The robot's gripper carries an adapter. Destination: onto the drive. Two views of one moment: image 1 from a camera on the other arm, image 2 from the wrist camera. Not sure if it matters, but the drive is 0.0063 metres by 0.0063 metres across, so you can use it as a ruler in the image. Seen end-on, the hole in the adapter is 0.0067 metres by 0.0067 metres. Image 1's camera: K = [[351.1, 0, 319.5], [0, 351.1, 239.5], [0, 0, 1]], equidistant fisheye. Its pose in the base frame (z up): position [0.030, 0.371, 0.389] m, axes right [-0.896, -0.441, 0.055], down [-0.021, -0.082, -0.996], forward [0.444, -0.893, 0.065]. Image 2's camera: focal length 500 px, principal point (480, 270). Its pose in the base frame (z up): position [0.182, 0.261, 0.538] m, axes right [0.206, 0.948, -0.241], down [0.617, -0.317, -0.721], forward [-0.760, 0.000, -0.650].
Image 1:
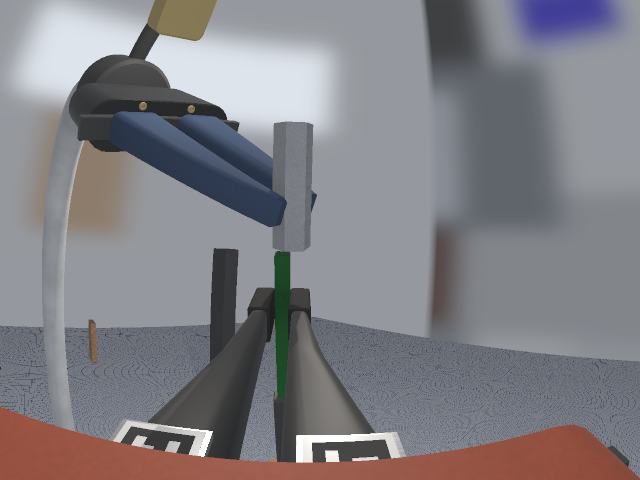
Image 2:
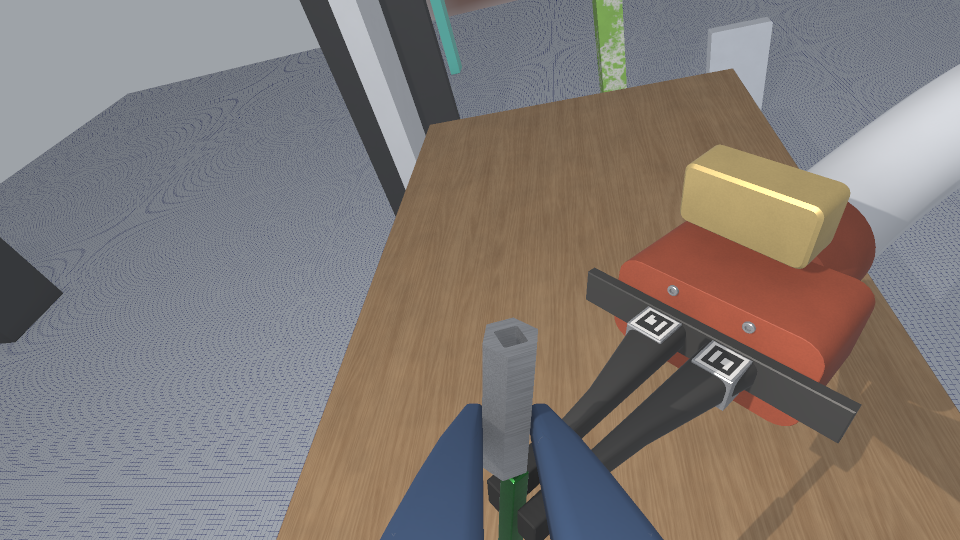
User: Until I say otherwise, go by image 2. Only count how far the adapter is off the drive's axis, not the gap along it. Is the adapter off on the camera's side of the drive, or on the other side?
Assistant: the other side
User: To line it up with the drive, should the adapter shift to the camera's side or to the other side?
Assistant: the camera's side
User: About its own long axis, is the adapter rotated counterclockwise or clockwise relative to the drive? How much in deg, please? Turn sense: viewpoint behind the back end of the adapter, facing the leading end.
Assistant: 18.7° clockwise
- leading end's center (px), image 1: (291, 247)
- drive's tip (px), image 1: (282, 252)
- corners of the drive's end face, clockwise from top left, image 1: (276, 251), (289, 251), (288, 254), (275, 254)
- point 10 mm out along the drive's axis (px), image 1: (282, 228)
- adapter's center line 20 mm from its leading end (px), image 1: (292, 198)
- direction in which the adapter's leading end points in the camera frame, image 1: [-0.03, 0.97, 0.22]
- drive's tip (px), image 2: (514, 470)
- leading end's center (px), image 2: (505, 459)
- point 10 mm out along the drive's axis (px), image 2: (516, 448)
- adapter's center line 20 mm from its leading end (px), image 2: (507, 414)
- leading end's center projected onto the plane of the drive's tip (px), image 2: (505, 463)
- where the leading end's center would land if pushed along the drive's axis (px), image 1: (291, 252)
